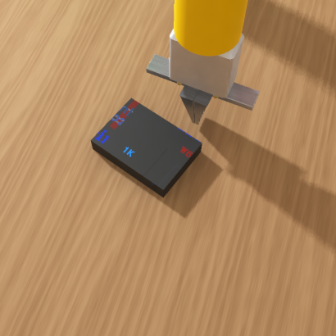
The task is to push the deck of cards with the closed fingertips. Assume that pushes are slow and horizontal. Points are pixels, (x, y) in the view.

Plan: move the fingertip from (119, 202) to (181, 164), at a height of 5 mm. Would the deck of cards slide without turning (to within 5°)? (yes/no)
no

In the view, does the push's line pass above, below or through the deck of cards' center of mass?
Below it

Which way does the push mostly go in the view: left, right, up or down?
right
